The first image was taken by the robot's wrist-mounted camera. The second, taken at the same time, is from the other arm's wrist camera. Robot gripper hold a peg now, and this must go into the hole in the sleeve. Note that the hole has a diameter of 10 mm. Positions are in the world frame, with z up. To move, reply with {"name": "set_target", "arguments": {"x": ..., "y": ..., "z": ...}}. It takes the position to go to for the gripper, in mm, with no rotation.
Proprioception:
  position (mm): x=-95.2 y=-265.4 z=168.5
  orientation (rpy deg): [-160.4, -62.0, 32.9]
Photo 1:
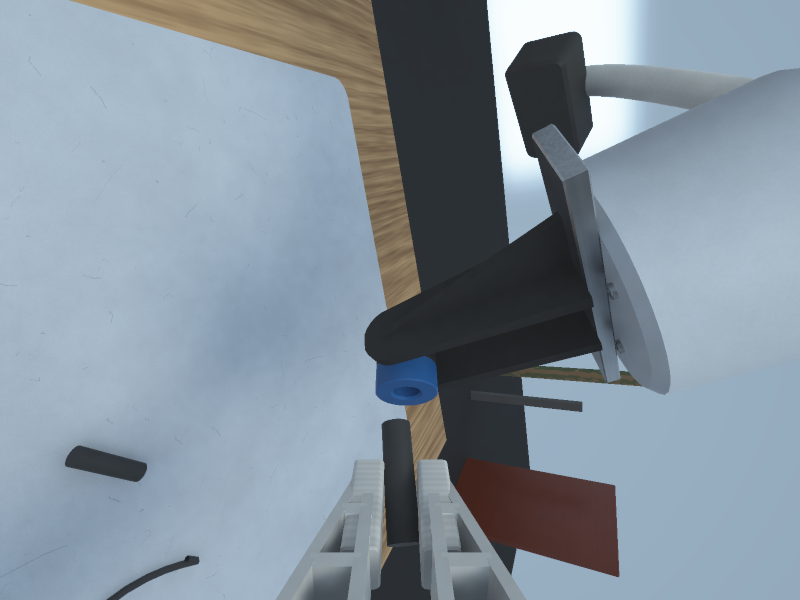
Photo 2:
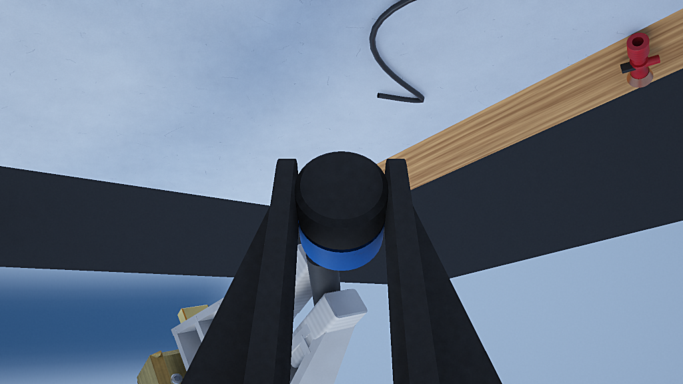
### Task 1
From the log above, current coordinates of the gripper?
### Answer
x=-95.2 y=-265.4 z=168.5

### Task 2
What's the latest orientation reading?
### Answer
[-160.4, -62.0, 32.9]
